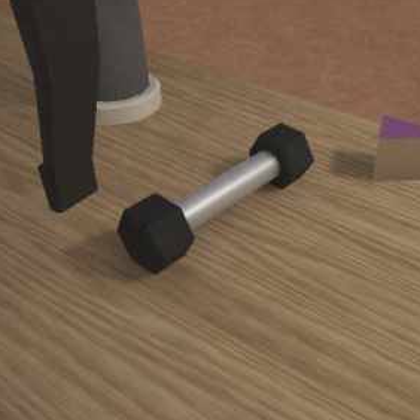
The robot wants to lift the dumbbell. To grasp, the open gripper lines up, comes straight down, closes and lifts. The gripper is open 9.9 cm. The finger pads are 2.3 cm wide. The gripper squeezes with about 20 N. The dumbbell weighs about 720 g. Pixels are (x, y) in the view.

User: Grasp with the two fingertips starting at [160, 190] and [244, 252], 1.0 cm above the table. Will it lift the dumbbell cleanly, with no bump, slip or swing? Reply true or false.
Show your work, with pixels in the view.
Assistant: Way in: clear.
The fingers overlap it by 2.4 cm from their tips.
Width at the pads: 2.5 cm
Once gripped, the pads press on it head-on.
Weight: about 720 g
Center of mass: [224, 191], 2.6 cm horizontally from the middle of where it's gripped
The pads can hold that.
Answer: true
